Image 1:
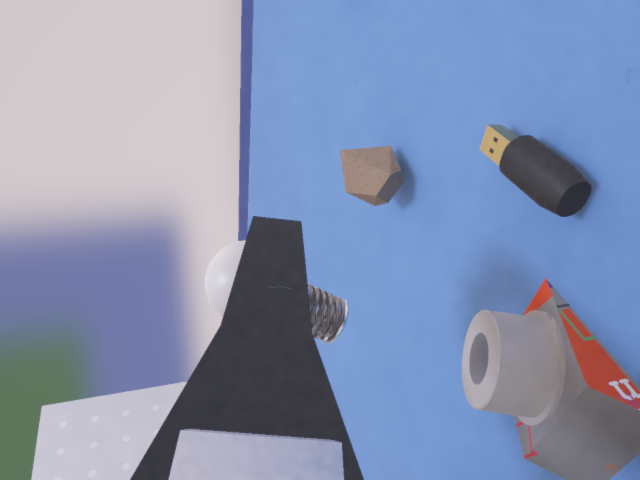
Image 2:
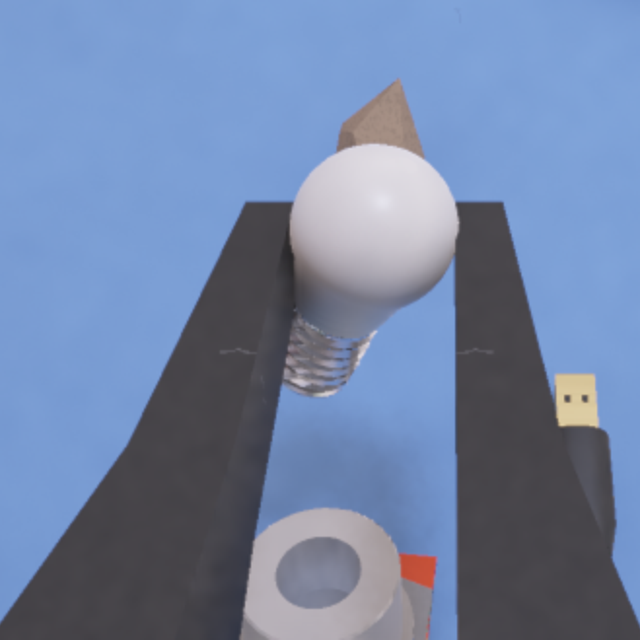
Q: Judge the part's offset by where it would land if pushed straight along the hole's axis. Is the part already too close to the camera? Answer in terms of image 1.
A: No
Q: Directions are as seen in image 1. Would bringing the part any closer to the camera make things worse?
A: No
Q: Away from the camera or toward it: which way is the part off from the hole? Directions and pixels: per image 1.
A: away
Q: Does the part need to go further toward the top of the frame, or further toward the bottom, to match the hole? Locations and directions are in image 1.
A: Further toward the bottom
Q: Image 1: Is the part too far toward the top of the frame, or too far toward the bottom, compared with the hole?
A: Too far toward the top
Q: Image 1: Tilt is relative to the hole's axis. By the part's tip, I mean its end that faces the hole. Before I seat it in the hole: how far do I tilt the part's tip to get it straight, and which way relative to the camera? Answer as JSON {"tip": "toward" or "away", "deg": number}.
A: {"tip": "toward", "deg": 20}
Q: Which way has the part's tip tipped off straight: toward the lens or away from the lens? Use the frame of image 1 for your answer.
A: Away from the lens, by 20°.
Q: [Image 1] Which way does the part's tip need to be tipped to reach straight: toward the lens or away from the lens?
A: Toward the lens, by 20°.
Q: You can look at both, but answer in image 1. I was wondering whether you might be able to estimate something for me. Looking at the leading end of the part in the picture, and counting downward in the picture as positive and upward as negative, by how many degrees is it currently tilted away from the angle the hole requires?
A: +14°
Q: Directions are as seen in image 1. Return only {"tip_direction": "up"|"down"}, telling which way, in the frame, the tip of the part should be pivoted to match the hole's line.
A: {"tip_direction": "up"}
